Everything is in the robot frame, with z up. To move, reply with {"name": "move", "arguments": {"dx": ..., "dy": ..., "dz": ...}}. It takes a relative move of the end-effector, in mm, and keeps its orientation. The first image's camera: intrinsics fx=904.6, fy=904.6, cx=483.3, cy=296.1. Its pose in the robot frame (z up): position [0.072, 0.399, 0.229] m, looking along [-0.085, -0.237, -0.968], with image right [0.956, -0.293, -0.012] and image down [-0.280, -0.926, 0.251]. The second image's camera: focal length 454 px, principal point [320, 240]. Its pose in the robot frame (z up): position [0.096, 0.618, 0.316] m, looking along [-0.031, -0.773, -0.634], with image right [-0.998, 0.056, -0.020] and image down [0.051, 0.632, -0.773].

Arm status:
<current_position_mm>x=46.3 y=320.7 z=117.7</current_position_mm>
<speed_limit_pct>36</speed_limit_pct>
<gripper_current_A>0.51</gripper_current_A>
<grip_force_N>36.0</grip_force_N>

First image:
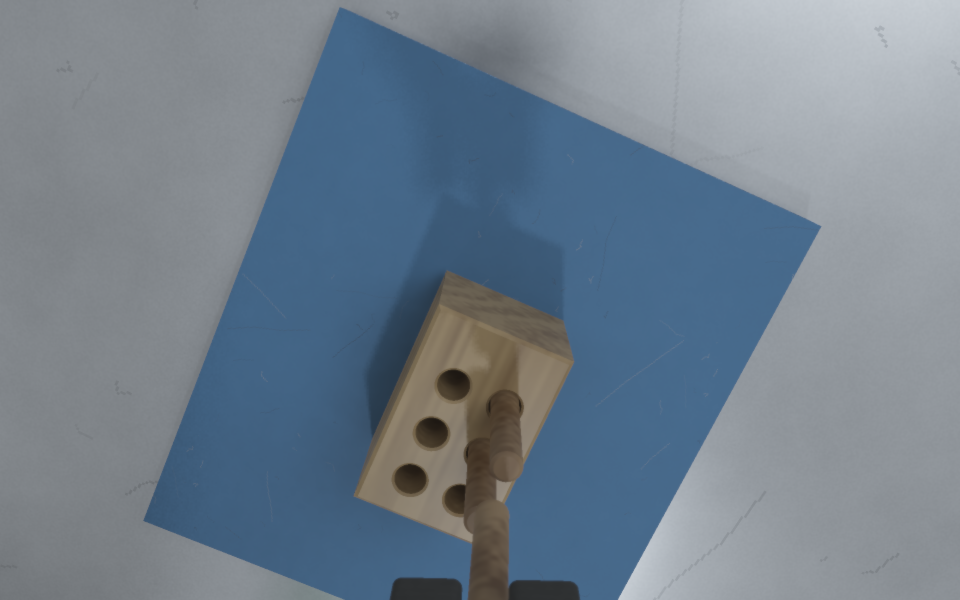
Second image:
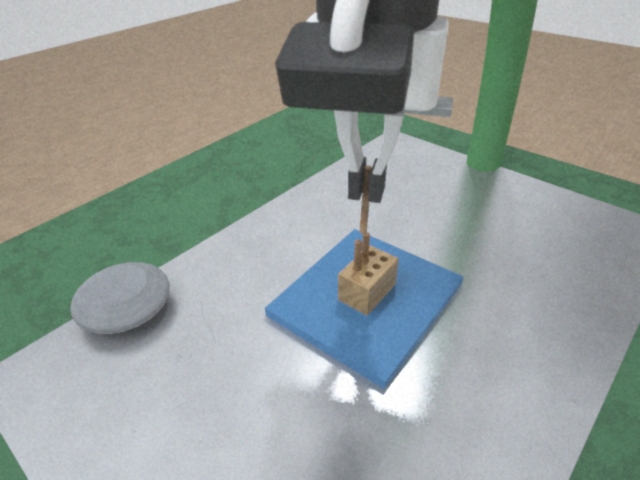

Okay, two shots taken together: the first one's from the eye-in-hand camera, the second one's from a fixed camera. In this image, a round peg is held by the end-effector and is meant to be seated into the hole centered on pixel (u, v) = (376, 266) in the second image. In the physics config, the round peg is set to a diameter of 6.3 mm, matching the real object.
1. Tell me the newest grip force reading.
36.0 N
